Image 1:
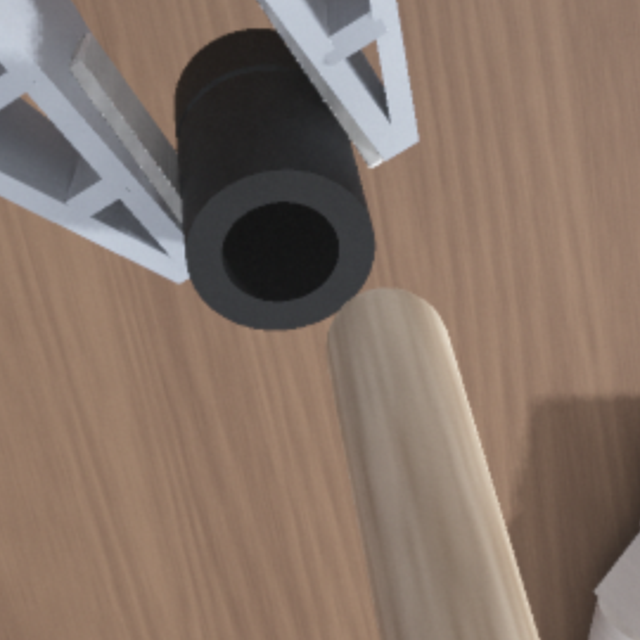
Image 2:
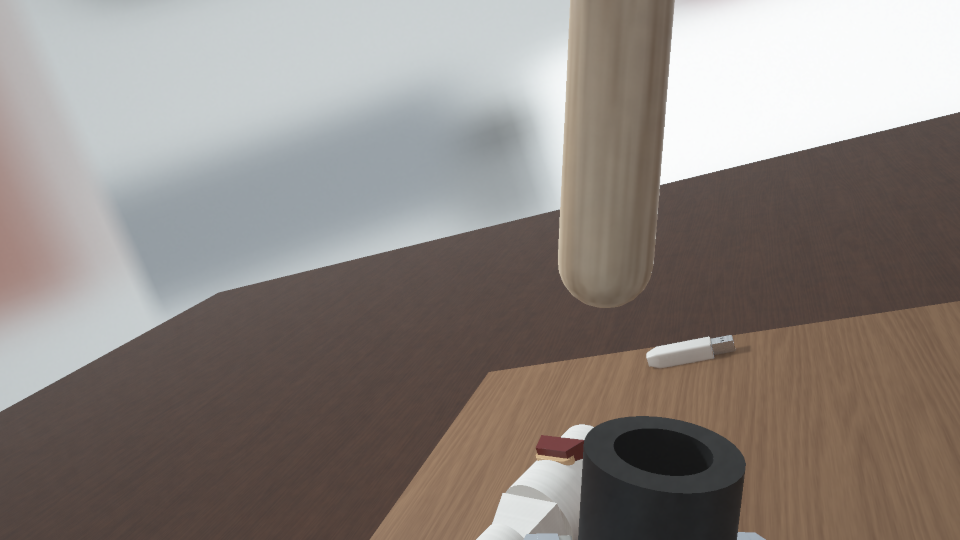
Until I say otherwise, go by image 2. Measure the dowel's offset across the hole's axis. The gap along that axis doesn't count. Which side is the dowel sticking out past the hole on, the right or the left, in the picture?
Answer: left

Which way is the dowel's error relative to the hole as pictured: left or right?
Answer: Left

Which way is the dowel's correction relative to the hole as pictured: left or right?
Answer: Right

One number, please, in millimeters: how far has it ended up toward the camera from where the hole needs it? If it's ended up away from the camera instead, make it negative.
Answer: +1.6 mm
